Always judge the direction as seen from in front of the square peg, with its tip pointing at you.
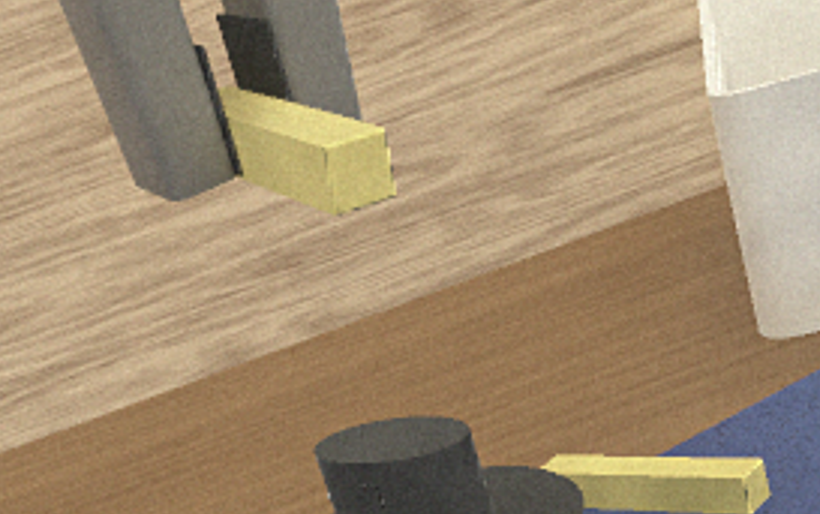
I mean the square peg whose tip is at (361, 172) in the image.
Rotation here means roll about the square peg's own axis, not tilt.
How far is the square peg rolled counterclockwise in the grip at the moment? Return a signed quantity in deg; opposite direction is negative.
-5
